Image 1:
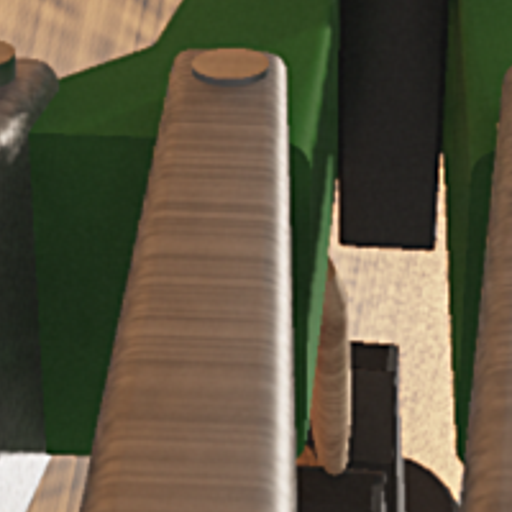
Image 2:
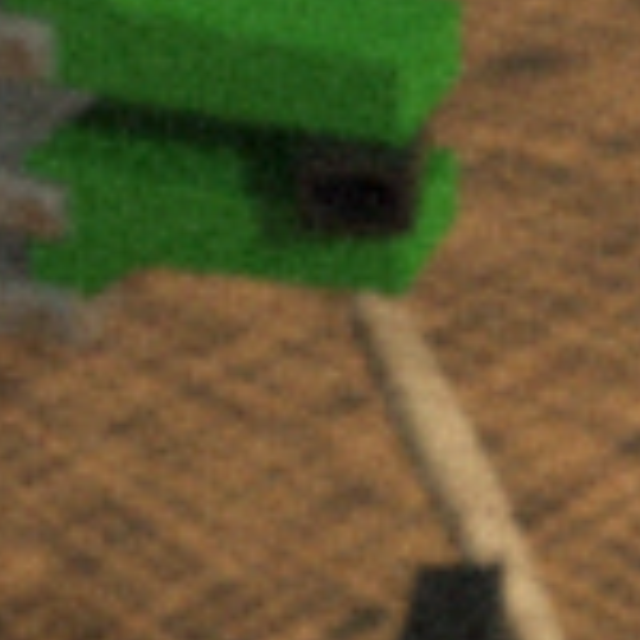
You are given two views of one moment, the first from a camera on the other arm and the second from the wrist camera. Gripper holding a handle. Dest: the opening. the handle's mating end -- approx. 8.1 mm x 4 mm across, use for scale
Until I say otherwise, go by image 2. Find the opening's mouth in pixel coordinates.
(355, 200)

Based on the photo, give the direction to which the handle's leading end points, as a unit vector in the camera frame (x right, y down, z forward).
[-0.32, -0.53, 0.79]

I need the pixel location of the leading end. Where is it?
(372, 306)

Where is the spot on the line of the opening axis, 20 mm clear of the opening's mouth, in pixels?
(334, 285)

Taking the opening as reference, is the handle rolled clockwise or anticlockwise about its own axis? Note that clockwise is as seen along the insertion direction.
Clockwise

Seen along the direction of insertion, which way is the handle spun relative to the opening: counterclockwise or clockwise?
It's spun clockwise.

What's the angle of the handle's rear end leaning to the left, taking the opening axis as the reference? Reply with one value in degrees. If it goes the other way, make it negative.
-18

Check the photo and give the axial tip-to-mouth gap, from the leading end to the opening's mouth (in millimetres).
10.9

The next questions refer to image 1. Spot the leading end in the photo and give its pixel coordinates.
(318, 261)

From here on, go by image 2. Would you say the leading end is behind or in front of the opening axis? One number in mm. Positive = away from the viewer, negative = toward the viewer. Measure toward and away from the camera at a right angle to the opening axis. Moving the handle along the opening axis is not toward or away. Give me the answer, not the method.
6.3

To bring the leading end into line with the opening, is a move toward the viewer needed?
Yes

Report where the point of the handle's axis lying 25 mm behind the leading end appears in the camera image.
(431, 428)

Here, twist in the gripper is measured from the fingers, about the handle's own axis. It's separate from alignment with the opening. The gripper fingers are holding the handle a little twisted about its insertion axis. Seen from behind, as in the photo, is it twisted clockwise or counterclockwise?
Clockwise

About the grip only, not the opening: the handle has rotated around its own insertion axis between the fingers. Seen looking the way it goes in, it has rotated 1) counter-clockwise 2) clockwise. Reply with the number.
2

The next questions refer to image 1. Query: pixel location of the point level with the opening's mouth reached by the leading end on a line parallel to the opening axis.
(318, 179)

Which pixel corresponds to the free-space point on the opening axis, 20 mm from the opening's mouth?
(386, 349)

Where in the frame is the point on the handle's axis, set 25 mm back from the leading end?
(324, 360)

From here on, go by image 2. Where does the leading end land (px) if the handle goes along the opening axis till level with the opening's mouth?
(382, 259)

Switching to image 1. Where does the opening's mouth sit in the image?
(390, 202)
